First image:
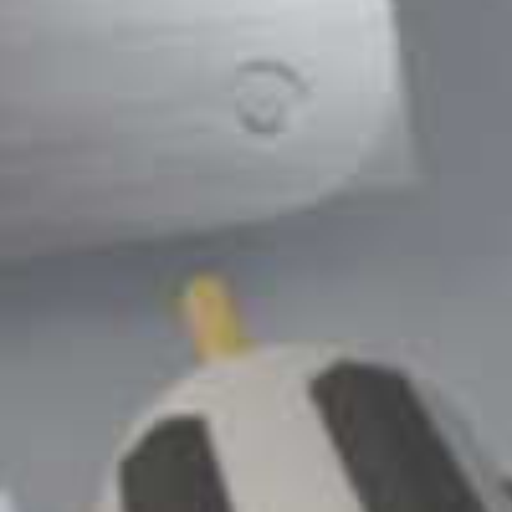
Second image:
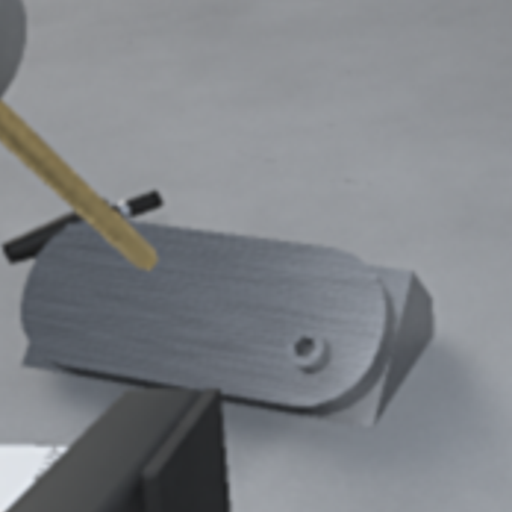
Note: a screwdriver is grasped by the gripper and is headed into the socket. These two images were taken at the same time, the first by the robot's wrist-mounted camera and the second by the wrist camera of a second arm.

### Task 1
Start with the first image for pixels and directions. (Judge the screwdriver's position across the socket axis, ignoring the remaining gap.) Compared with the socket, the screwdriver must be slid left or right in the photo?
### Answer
Right
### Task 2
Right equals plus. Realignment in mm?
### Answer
2.3 mm
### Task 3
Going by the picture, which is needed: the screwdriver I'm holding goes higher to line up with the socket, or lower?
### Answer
higher
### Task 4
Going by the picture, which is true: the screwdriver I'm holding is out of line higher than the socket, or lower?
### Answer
lower
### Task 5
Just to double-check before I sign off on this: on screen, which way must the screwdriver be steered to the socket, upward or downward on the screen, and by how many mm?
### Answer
Upward, 4.5 mm
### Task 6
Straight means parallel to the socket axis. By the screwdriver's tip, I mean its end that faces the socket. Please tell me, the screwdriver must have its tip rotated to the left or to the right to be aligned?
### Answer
To the right.
